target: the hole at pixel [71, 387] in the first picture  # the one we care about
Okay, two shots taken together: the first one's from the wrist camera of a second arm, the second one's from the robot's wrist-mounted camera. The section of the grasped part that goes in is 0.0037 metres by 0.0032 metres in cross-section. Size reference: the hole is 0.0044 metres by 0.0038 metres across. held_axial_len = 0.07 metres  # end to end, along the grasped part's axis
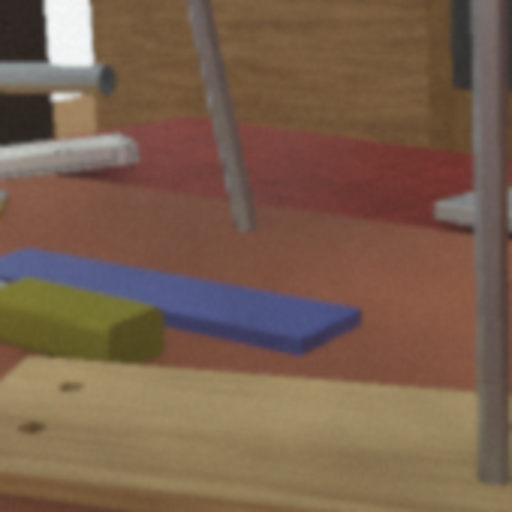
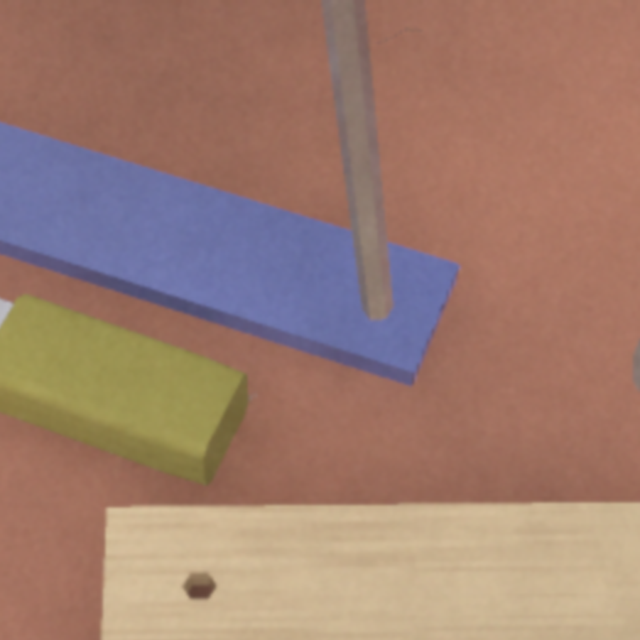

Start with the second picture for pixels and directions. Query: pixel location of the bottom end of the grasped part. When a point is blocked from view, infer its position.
[377, 308]
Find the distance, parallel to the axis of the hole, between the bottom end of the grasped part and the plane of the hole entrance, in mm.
18.9 mm
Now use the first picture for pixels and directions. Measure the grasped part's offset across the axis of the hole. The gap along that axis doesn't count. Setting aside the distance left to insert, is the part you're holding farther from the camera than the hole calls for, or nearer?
Farther
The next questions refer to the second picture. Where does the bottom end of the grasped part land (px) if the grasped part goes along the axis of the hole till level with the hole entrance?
[367, 405]
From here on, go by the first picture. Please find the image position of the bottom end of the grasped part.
[247, 229]
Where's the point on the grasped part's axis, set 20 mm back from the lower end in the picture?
[222, 111]
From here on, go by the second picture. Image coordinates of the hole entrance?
[199, 586]
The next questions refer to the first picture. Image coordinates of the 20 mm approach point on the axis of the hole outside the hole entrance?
[62, 260]
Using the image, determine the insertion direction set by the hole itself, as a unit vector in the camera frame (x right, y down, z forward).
[0.08, 0.98, 0.17]
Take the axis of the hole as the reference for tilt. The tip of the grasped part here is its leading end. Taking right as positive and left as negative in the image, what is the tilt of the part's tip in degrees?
9°
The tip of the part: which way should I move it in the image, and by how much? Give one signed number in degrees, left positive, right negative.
9°
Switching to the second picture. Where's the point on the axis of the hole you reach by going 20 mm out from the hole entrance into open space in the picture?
[188, 500]
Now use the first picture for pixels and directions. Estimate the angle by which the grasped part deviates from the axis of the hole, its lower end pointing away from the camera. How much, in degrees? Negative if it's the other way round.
3
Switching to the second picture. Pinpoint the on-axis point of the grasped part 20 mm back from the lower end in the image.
[365, 196]
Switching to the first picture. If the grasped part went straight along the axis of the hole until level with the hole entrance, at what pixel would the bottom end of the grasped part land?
[252, 340]
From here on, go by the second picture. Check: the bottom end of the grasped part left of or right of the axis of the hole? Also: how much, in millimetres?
21.3 mm right
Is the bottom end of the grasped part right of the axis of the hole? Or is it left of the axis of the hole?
Right
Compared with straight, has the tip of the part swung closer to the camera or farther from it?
farther
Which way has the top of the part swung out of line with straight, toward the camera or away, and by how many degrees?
Toward the camera, 6°
